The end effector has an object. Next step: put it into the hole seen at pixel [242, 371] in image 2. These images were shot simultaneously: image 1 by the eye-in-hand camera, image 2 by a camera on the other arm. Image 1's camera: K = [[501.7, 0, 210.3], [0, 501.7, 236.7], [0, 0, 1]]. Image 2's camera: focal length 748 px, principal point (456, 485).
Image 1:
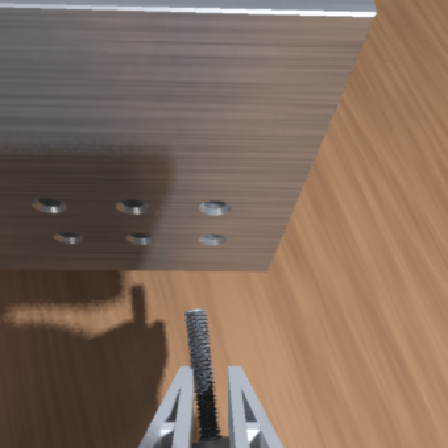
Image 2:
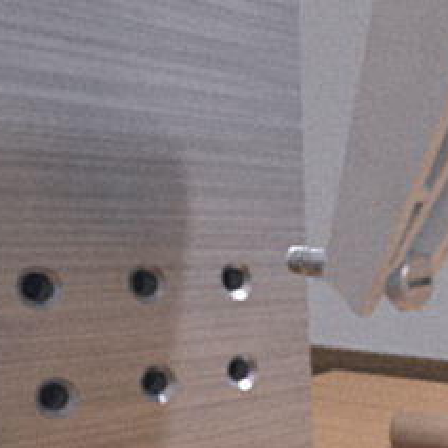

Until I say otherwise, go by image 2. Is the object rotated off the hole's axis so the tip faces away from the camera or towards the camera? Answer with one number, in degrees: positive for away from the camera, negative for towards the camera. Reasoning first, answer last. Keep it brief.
If it were straight, the object would be seen about 37° from end-on
It's seen about 45° from end-on
Its rear end leans 45 - 37 = 8° away from the camera, so its tip points towards the camera
Answer: -8
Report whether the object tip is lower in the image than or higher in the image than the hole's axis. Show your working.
Tip at (295, 260), hole at (242, 371)
Gap along the axis ≈ 32.3 mm
Pushed straight in, it lands at (215, 252)
Its miss has a component of 112.3 px up in the image
Scale that way ≈ 3.92 px/mm
Offset = 112.3 / 3.92 = 28.6 mm
Answer: Higher
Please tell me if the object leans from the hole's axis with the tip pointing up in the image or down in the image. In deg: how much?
2° up
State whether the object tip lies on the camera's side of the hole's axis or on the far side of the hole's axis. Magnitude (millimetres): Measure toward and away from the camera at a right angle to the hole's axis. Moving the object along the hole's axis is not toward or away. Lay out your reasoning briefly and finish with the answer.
Image 2: tip at (295, 260), hole at (242, 371)
Image 1: tip at (195, 311), hole at (212, 239)
Let g be the gap along the axis, d the offset away from image 2's camera, and s the offset downward in image 2
s ≈ -28.7 mm
In image 2 it looks 5.5 mm out along the axis: 0.57 g + 0.82 d + 0.1 s = 5.5
In image 1 it looks 18.0 mm out along the axis: 0.92 g + 0.1 d + 0.37 s = 18.0
Solving: g = 32.4 mm, d = -12.3 mm
Answer: 12.3 mm to the camera's side
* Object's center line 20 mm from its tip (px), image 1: (205, 394)
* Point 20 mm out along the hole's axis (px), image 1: (212, 297)
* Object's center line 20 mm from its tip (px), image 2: (364, 272)
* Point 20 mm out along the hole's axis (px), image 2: (287, 383)
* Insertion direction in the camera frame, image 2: [-0.75, -0.25, 0.61]
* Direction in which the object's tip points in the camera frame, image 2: [-0.82, -0.28, 0.49]
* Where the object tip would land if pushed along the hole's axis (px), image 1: (196, 196)
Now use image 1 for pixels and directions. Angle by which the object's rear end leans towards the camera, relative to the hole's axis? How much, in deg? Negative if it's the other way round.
-4
